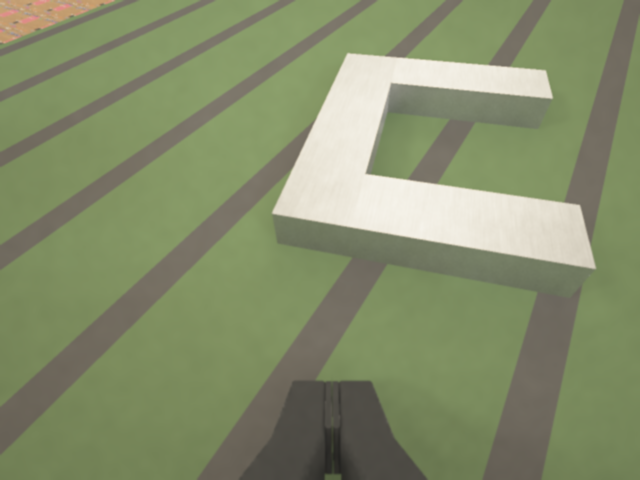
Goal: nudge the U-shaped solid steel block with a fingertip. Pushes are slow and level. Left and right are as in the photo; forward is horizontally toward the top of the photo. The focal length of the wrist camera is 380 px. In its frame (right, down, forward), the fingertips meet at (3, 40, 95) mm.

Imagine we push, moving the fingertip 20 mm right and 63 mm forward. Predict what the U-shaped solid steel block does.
It slides along with almost no turn.

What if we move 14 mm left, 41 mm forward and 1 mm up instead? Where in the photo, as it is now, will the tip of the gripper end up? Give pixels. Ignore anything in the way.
(284, 267)

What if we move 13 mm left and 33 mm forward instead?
(289, 290)

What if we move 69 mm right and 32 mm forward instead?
(560, 289)
